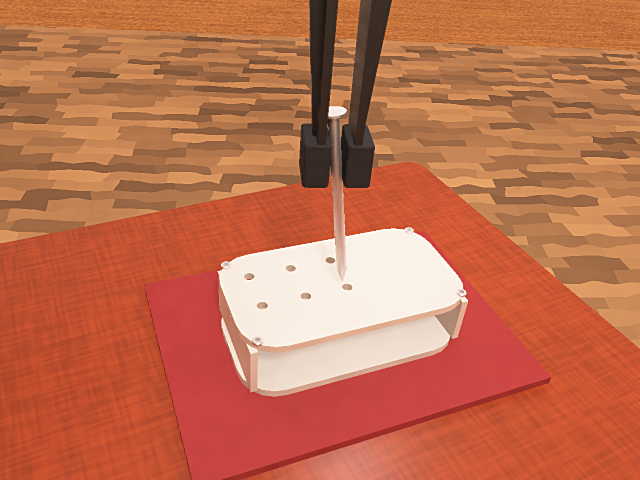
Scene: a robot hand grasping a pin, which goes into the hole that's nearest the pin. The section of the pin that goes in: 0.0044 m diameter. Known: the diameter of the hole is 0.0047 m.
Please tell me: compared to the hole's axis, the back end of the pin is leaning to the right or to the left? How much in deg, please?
8° left
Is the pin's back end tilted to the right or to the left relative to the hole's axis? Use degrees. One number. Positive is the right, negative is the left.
-8
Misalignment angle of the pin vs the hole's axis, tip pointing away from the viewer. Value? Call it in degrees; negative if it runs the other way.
-2
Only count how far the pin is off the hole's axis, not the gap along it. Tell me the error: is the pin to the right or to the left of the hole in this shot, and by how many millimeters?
To the left, 2.5 millimeters
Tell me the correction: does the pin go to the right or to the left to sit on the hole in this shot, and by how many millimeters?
To the right, 2.5 millimeters
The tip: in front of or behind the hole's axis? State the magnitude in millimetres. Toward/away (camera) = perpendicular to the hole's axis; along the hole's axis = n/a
2.4 mm in front
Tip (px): [342, 281]
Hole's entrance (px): [347, 287]
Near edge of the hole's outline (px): [346, 290]
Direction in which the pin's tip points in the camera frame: [0.06, 0.83, 0.56]
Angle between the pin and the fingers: 8°
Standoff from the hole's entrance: 5.2 mm
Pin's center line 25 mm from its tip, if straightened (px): [347, 235]
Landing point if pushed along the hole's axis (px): [341, 289]
